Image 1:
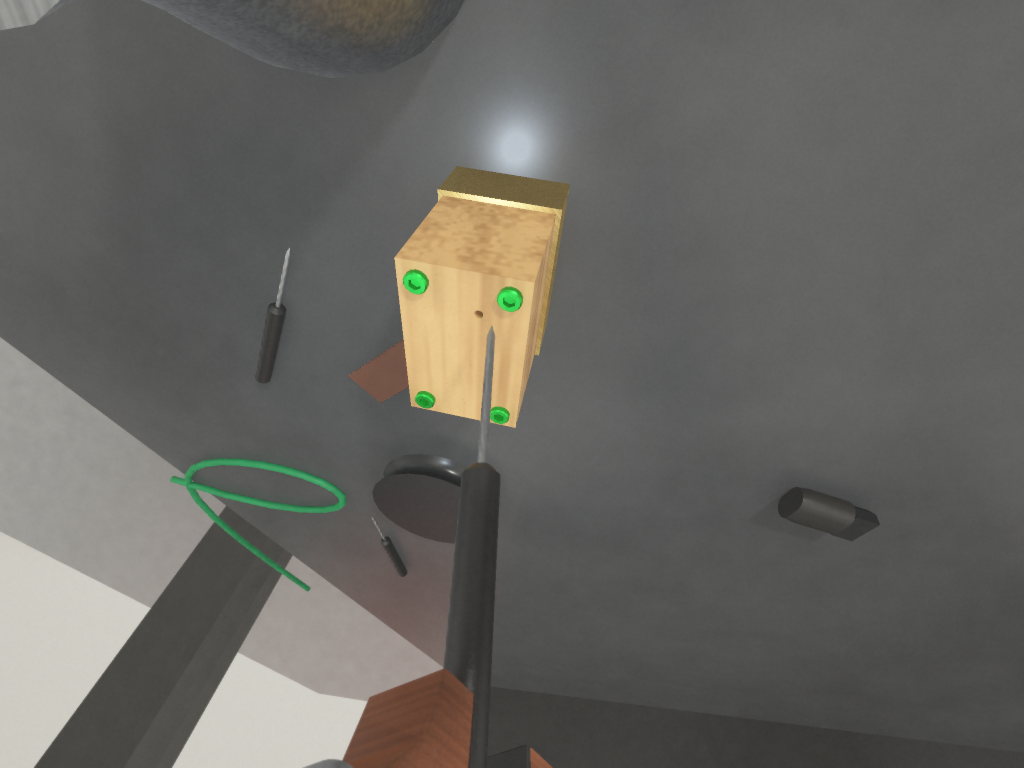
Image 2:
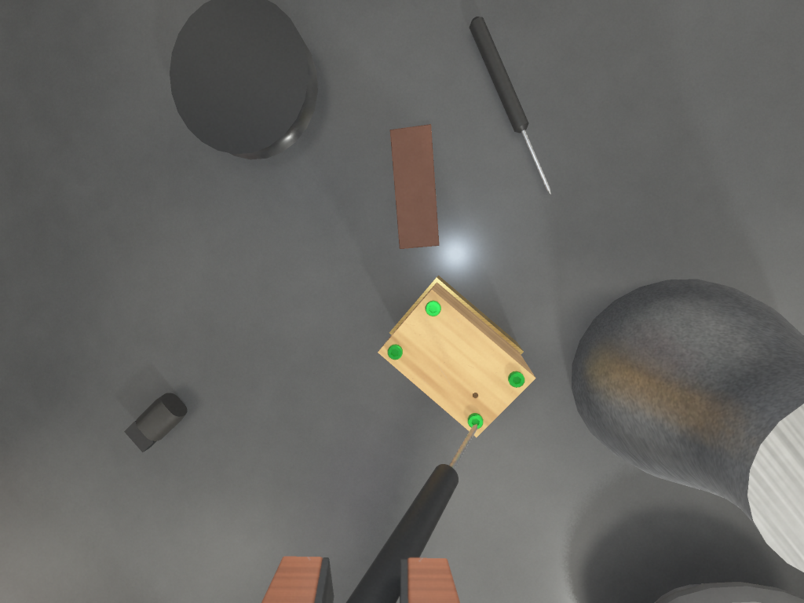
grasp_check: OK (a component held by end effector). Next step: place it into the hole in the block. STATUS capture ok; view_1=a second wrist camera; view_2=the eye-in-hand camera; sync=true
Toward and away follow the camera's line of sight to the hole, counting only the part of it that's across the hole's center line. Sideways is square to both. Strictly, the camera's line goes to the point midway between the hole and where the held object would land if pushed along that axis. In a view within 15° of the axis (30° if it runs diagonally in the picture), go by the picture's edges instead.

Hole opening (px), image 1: (478, 314)
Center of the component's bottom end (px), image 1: (491, 326)
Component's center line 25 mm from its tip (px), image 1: (485, 418)
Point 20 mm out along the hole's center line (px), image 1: (457, 363)
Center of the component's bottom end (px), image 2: (476, 424)
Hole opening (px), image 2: (475, 395)
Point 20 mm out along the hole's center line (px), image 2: (478, 416)
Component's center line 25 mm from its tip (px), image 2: (458, 455)
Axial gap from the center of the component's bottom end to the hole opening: 10.2 mm
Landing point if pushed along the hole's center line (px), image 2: (475, 413)
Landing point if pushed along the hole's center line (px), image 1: (501, 302)

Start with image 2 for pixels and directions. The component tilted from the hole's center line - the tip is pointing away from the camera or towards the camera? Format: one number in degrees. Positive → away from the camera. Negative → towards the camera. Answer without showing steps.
3.2

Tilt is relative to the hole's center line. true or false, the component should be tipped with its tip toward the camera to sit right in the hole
true

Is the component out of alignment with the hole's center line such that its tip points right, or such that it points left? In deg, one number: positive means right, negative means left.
16.8

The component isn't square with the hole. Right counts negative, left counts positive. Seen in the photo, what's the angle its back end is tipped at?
16.8°

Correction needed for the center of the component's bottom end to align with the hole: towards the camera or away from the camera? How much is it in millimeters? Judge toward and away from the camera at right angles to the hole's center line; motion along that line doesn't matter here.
7.7 mm towards

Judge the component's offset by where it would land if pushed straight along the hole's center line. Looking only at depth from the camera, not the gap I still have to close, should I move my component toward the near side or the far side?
Toward the near side.

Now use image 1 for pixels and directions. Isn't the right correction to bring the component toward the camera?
No
